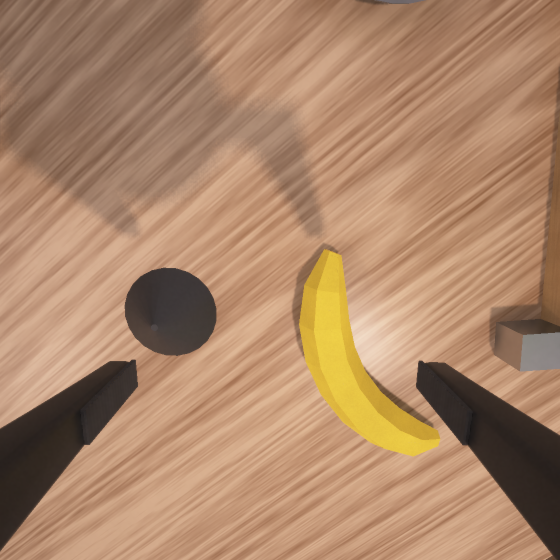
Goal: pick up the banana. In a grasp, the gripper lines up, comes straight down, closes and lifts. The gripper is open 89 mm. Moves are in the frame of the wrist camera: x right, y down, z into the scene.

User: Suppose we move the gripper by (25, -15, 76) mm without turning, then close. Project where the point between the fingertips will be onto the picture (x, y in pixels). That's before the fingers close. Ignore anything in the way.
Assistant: (322, 306)

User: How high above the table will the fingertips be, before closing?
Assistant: 11 mm

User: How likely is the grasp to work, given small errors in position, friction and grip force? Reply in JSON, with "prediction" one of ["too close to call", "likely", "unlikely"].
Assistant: {"prediction": "too close to call"}
